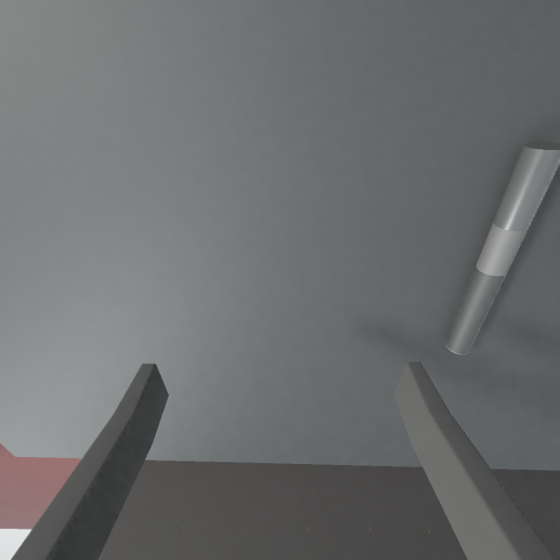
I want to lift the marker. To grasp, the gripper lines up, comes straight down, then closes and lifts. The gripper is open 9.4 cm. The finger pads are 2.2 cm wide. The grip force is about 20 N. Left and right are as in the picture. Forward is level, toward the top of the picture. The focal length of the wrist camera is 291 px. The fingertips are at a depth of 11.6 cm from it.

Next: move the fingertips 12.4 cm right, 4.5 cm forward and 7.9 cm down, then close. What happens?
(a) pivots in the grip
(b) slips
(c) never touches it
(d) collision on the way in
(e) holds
e

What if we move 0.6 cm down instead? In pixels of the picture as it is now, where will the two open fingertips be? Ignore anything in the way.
[168, 368] and [395, 366]

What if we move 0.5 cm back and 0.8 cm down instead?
[171, 372] and [390, 371]

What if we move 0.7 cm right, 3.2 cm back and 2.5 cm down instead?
[206, 375] and [383, 374]

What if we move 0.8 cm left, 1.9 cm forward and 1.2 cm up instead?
[111, 379] and [401, 377]

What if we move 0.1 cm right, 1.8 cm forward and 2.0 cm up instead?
[131, 402] and [440, 401]

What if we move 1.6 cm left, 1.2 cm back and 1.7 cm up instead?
[112, 439] and [364, 438]

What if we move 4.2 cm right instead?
[268, 380] and [505, 379]

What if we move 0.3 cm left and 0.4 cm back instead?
[157, 386] and [389, 385]
